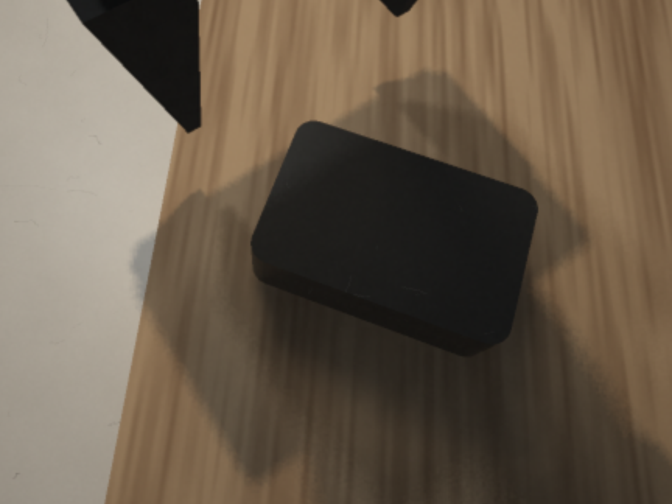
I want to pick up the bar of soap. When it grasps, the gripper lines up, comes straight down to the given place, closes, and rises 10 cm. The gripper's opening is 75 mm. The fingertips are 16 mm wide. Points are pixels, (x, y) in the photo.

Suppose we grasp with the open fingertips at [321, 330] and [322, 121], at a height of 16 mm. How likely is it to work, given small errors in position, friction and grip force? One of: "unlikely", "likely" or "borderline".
likely
